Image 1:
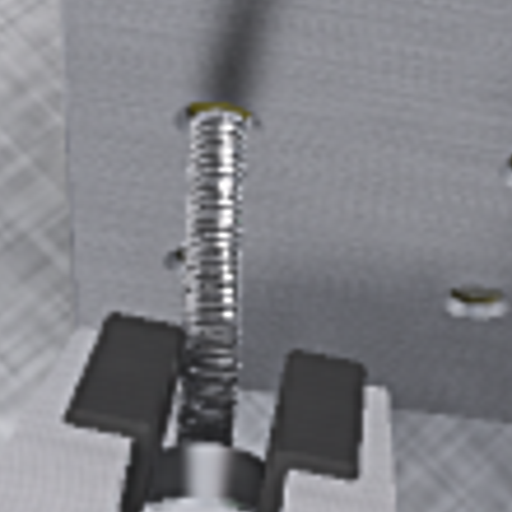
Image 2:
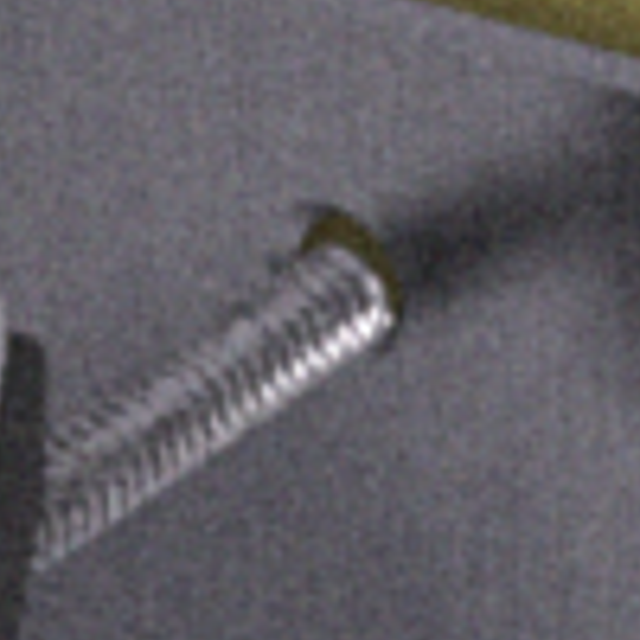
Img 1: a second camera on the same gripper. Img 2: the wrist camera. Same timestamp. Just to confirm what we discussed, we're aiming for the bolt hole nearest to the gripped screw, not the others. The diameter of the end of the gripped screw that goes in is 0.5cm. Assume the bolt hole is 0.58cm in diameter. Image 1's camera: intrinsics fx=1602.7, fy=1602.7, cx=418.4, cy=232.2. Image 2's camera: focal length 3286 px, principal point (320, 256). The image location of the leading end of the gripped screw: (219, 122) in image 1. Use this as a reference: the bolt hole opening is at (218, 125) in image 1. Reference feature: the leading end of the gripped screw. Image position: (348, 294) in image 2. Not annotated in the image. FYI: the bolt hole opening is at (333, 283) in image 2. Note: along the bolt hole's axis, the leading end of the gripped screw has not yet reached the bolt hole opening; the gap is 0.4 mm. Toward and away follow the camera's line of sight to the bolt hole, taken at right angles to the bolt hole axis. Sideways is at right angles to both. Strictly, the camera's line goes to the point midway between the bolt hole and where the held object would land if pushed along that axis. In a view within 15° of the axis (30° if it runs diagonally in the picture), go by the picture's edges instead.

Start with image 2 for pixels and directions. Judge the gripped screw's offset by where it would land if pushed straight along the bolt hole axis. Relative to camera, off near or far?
Near

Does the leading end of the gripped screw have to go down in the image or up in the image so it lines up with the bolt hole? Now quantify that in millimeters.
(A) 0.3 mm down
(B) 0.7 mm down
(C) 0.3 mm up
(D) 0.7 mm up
D

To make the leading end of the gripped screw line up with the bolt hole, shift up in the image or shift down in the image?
Up

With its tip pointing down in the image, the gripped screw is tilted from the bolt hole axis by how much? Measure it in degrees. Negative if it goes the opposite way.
-3

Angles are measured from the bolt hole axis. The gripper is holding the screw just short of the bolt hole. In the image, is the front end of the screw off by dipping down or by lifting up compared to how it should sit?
up
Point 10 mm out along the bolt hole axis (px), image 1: (203, 226)
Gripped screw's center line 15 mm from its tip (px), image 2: (110, 452)
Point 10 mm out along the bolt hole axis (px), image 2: (180, 369)
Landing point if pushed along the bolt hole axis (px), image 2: (354, 291)
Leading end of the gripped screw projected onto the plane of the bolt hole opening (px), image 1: (219, 118)
